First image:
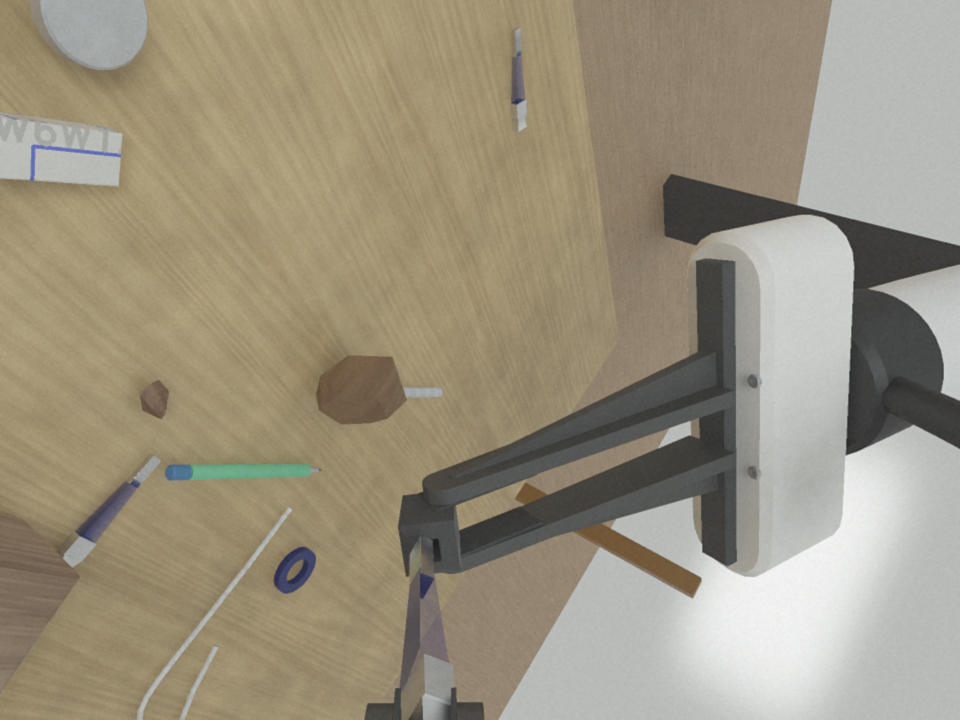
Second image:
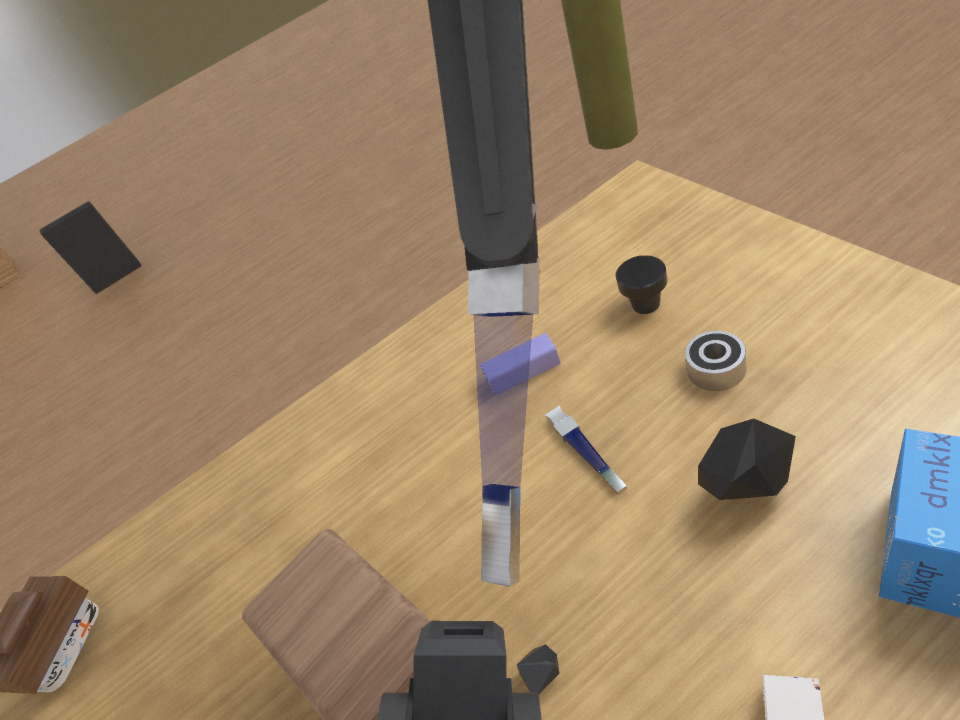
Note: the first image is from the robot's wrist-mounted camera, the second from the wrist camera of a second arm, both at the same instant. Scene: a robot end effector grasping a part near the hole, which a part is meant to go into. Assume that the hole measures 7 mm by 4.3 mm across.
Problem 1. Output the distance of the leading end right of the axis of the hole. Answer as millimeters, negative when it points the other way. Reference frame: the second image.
7

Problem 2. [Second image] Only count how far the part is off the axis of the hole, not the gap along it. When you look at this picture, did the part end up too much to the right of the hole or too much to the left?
right

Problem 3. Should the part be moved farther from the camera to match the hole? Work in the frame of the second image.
No

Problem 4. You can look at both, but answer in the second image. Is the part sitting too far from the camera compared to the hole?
Yes

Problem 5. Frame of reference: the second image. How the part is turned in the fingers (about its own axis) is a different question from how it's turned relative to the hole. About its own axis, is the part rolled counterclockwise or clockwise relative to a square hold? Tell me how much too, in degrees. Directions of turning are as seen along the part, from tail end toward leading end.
clockwise, 26°

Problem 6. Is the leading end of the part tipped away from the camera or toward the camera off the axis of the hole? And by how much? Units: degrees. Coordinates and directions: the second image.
away, 3°

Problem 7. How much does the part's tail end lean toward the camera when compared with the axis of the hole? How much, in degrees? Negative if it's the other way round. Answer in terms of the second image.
3

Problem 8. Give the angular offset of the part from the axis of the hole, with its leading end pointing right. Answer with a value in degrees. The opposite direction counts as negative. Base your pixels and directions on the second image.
-1

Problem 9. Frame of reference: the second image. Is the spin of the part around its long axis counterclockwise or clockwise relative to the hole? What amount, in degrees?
clockwise, 34°

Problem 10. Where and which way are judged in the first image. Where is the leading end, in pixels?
(421, 547)

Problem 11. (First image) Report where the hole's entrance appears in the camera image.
(431, 551)

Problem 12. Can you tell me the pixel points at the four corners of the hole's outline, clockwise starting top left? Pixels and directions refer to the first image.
(422, 540), (438, 539), (441, 561), (425, 563)

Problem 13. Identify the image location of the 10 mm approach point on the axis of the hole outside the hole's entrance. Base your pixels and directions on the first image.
(430, 573)

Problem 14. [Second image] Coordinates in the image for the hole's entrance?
(463, 630)

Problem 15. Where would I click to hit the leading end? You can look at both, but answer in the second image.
(500, 581)

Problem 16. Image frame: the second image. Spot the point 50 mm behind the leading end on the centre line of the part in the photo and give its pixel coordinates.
(503, 306)

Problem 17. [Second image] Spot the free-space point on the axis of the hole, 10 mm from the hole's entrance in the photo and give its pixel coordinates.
(463, 573)

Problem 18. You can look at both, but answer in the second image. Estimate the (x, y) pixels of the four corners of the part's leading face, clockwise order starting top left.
(480, 581), (491, 576), (519, 582), (509, 587)

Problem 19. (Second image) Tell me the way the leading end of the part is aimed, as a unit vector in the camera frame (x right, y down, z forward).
[-0.01, 1.00, -0.03]

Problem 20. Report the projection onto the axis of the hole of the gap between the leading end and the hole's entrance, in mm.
8 mm

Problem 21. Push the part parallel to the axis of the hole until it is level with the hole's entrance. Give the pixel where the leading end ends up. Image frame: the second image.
(500, 627)

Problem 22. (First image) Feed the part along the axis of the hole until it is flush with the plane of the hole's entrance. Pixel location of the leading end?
(422, 530)

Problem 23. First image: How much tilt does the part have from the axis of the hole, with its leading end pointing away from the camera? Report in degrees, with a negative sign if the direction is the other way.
1
